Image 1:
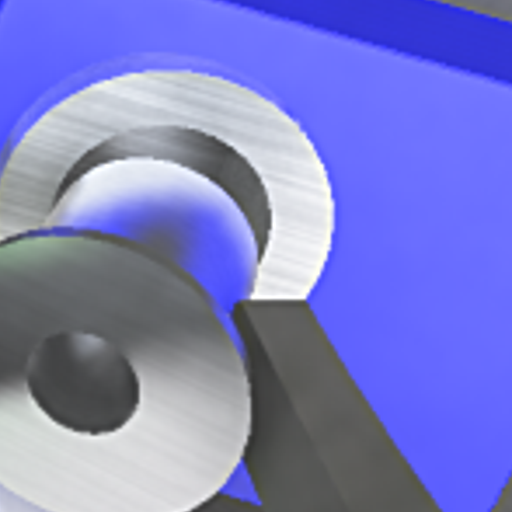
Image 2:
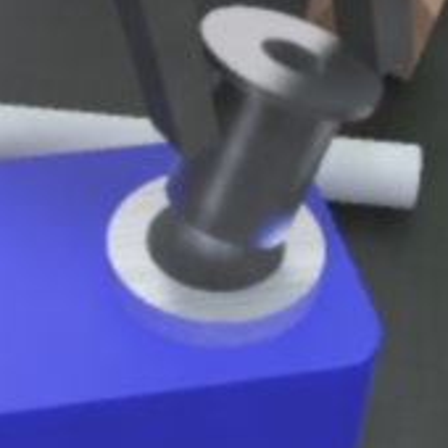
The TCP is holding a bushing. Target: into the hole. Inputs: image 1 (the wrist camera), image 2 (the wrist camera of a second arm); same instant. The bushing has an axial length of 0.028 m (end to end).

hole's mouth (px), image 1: [159, 224]
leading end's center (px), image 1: [151, 253]
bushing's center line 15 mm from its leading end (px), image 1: [116, 318]
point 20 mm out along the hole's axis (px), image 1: [186, 315]
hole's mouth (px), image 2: [215, 241]
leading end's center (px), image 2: [227, 206]
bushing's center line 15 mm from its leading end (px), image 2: [261, 128]
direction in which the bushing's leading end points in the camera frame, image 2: [-0.30, 0.80, 0.52]
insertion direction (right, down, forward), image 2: [-0.01, 0.75, 0.67]
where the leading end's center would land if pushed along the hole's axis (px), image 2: [224, 237]
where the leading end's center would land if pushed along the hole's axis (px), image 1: [143, 224]
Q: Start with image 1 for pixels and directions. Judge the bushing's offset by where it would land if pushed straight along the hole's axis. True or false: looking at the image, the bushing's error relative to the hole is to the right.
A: False
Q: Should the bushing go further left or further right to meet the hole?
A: right
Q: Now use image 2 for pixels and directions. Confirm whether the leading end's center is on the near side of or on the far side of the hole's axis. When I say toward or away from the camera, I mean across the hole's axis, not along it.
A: far side
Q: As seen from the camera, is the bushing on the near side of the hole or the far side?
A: far
